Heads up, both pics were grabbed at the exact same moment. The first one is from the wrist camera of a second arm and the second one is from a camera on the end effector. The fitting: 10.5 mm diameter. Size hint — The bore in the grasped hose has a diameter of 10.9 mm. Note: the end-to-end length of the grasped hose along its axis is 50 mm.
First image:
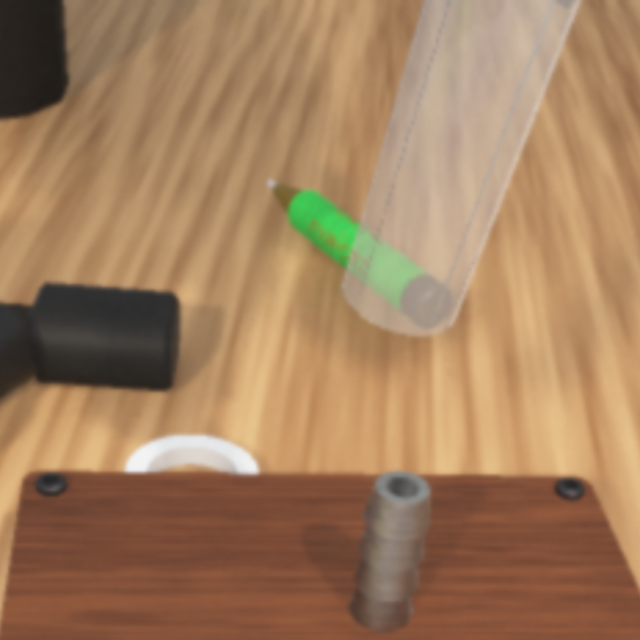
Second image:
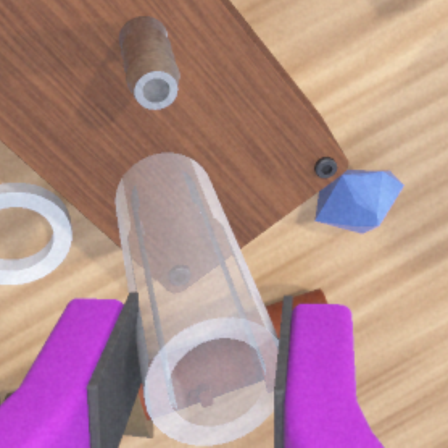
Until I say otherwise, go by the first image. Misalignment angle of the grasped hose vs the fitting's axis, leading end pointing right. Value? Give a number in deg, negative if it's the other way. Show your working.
Leading end at (398, 301)
30 mm back along its center line: (477, 70)
If it were straight, that would be at (436, 55)
The difference has a component of 42.8 px right
At about 8.82 px/mm, that's 42.8 / 8.82 = 4.9 mm
Its tail end leans asin(4.9 / 30) = 9° that way, so its leading end points left
Answer: -9
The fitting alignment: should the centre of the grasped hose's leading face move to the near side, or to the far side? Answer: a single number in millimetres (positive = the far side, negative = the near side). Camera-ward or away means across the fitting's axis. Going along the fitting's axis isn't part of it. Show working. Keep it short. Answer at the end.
The first image: leading end at (398, 301), fitting at (402, 487)
The second image: leading end at (164, 197), fitting at (156, 90)
Let g be the gap along the axis, d the offset away from the first image's camera, and s the offset to the right in the first image
s ≈ -4.8 mm
In the first image it looks 24.2 mm out along the axis: 0.81 g + 0.58 d + 0.01 s = 24.2
In the second image it looks -2.9 mm across the axis (right is positive): -0.98 d - 0.2 s = -2.9
Solving: g = 27.1 mm, d = 3.9 mm
Answer: -3.9
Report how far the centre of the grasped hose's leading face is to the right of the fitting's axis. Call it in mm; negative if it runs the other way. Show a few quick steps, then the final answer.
Leading end at (398, 301), fitting at (402, 487)
Gap along the axis ≈ 26.9 mm
Pushed straight on, it lands at (373, 467)
Its miss has a component of 32.0 px left
Scale that way ≈ 6.62 px/mm
Offset = 32.0 / 6.62 = 4.8 mm
Answer: -4.8
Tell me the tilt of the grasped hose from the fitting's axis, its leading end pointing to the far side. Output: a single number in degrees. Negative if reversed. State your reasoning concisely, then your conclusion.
If it were straight, the grasped hose would be seen about 64° from end-on
It's seen about 60° from end-on
Its tail end leans 64 - 60 = 4° to the near side, so its leading end points to the far side
Answer: 4
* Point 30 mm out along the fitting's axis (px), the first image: (436, 298)
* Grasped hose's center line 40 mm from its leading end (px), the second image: (203, 332)
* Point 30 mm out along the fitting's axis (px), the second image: (177, 175)
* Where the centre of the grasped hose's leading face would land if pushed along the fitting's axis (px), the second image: (147, 119)
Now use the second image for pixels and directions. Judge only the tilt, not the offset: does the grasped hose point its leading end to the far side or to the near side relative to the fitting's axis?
Far side
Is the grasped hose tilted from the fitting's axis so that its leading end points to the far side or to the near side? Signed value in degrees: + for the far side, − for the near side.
10
